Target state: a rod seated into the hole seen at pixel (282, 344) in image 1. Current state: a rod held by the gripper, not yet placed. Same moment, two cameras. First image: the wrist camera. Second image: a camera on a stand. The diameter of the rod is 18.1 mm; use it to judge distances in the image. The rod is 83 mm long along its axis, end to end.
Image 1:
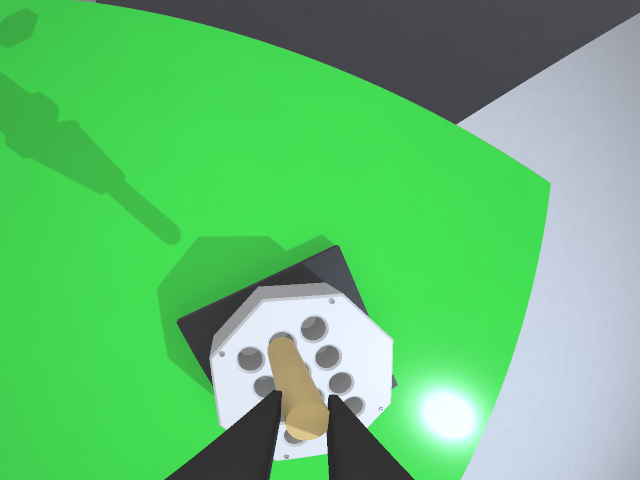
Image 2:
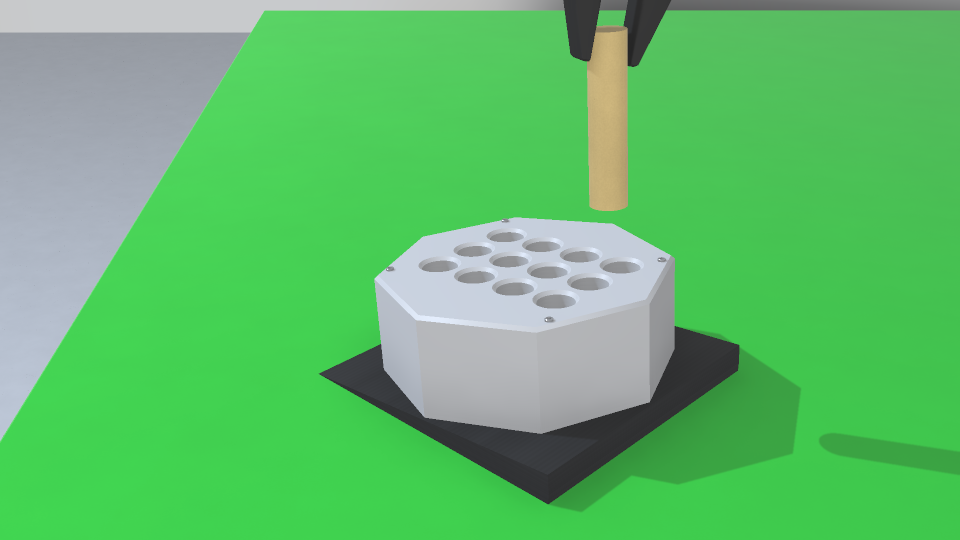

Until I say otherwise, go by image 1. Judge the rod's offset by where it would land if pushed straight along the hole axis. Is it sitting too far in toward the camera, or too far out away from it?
Too far in toward the camera
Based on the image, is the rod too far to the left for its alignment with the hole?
Yes
